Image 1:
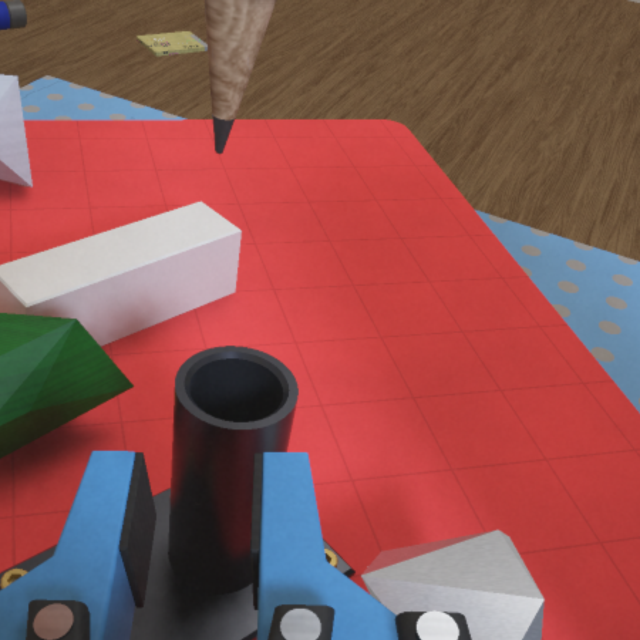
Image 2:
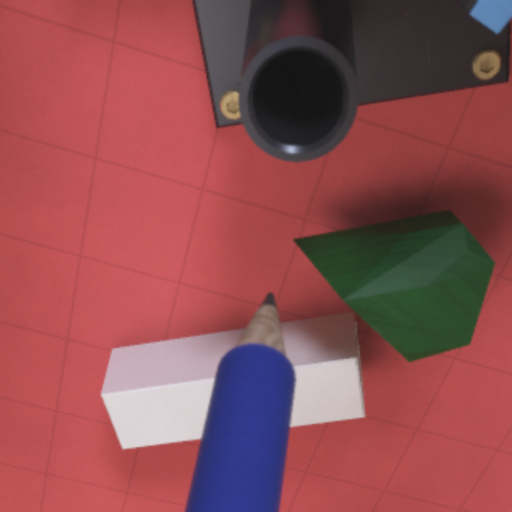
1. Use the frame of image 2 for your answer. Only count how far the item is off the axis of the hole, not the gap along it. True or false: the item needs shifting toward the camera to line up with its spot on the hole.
True
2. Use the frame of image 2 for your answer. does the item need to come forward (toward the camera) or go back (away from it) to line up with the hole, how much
forward, 20.3 mm
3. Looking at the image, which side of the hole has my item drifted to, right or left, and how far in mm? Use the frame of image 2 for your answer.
Left, 3.7 mm
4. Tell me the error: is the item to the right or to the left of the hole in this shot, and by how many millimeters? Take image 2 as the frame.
To the left, 3.7 millimeters
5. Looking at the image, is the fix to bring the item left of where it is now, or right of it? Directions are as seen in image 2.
The fix is to bring it right.
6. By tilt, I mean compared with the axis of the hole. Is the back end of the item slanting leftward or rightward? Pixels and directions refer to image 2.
It slants leftward.
